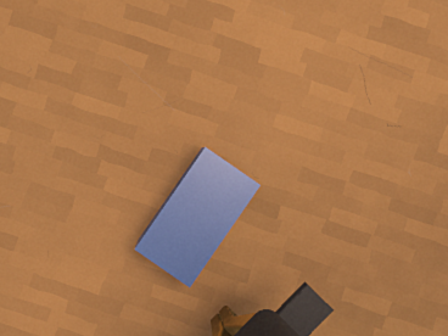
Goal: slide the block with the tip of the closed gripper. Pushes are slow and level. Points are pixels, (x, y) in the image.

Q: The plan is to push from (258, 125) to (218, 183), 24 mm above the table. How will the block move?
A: It slides along with almost no turn.
